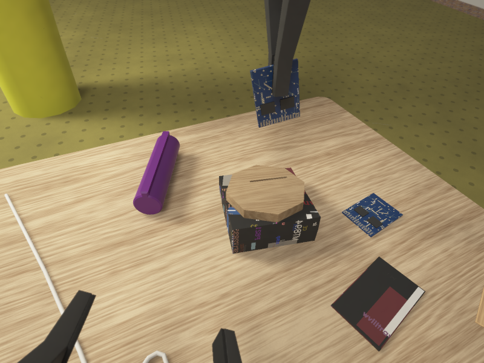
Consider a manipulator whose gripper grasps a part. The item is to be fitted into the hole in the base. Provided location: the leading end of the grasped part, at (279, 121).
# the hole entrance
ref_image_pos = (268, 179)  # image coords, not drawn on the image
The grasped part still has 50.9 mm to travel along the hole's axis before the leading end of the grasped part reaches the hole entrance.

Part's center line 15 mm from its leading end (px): (277, 103)
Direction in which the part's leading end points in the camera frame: [0.16, 0.72, 0.68]
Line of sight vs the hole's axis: 54°
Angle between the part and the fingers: 12°
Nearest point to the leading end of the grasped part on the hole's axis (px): (272, 122)
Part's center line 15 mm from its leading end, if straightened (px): (280, 101)
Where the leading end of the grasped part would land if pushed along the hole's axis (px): (274, 178)
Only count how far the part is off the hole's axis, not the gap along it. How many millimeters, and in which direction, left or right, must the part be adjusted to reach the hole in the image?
5 mm, left
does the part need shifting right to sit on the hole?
no
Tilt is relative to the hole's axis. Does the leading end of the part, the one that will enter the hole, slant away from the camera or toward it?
away
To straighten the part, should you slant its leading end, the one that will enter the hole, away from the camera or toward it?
toward
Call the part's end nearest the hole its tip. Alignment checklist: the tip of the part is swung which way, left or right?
right
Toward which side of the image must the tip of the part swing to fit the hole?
Left
